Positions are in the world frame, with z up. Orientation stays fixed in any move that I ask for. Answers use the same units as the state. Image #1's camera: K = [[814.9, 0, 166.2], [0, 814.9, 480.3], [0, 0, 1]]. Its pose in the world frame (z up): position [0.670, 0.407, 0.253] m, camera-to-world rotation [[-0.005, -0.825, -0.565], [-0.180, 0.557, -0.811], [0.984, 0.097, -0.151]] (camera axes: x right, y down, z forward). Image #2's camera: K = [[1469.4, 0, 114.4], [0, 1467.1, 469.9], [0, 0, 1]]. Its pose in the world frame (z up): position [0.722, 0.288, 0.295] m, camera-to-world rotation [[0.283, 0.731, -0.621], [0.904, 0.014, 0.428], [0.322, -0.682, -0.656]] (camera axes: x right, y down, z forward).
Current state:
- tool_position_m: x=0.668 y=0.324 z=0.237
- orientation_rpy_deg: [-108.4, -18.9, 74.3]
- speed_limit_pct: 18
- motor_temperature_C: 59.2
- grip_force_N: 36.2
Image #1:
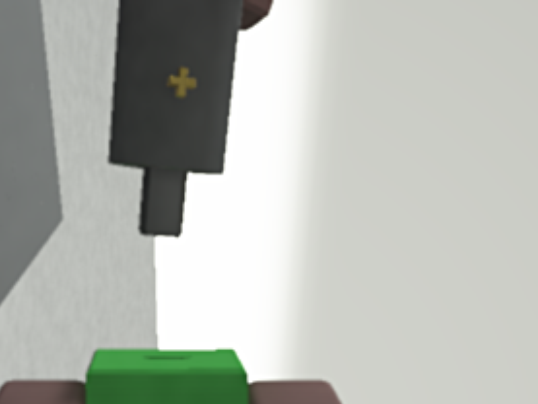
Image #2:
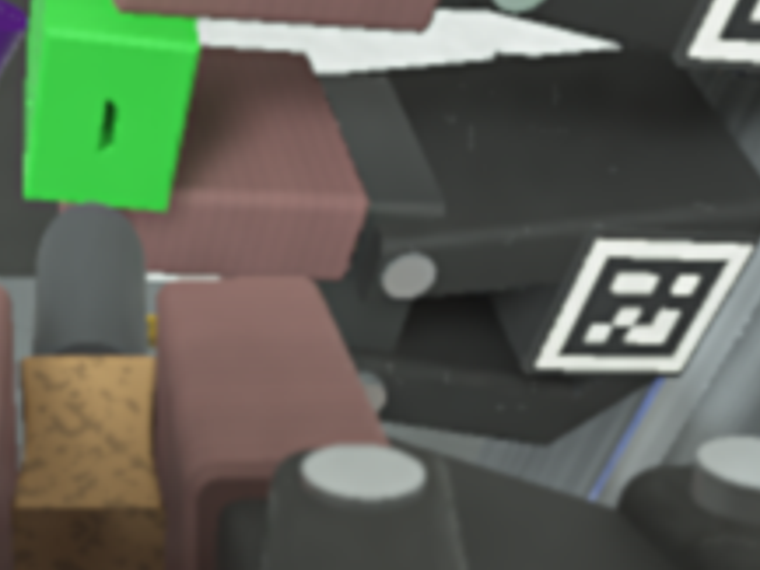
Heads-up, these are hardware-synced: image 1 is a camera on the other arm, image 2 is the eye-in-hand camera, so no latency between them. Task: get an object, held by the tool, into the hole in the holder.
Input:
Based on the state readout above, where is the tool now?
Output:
x=0.668 y=0.324 z=0.237
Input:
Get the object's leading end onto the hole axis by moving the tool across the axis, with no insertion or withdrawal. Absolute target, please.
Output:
x=0.668 y=0.325 z=0.238
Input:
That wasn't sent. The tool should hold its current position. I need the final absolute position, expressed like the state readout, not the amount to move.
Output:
x=0.668 y=0.324 z=0.237
